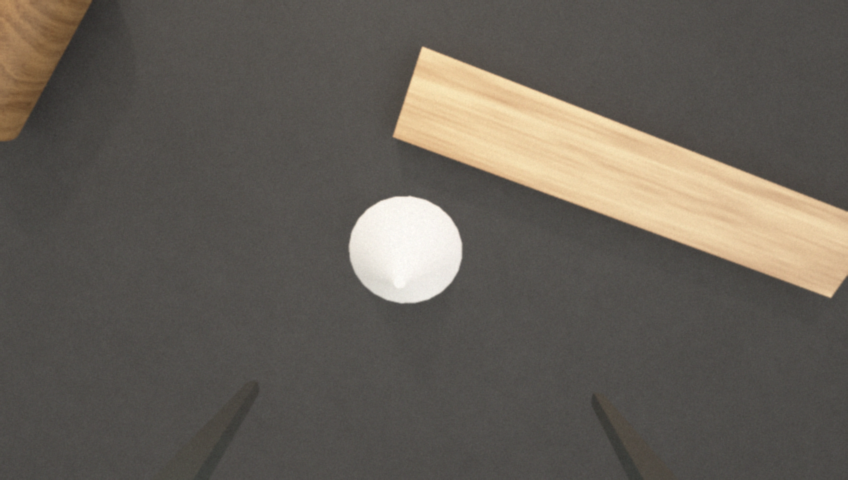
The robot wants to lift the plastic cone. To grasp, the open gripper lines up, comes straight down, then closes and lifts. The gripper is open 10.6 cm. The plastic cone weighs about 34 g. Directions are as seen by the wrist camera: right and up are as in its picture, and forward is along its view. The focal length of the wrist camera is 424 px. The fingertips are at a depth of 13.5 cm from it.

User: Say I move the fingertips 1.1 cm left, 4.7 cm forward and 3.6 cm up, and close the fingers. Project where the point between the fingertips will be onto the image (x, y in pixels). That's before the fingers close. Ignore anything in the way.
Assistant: (399, 269)

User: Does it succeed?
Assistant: No
